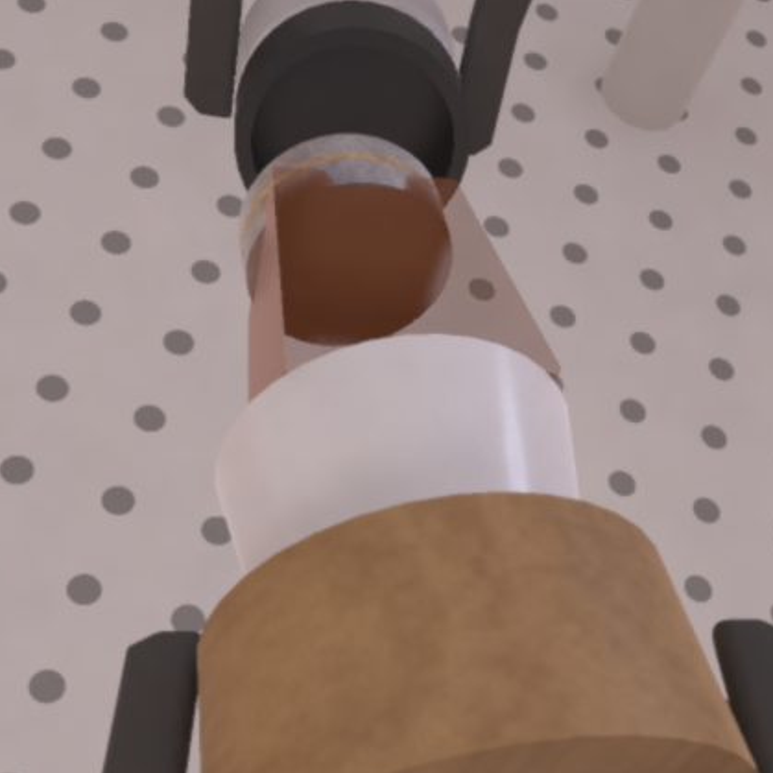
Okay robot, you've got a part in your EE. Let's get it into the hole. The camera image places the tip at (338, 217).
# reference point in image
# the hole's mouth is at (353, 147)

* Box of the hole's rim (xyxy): [251, 45, 453, 237]
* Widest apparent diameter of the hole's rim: 203 px
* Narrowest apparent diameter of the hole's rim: 190 px
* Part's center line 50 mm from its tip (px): (411, 539)
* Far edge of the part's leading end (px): (344, 289)
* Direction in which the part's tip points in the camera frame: [-0.17, -0.84, 0.52]
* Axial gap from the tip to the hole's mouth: 16.5 mm
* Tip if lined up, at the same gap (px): (360, 216)
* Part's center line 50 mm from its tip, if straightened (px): (360, 503)
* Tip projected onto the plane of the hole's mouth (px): (333, 149)

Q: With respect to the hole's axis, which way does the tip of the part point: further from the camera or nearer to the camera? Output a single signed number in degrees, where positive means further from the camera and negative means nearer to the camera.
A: -8

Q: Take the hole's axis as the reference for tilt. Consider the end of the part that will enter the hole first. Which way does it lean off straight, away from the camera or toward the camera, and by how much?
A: Toward the camera, 8°

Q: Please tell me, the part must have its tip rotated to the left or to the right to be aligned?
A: To the right.

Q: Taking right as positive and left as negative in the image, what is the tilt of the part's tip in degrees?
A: -6°
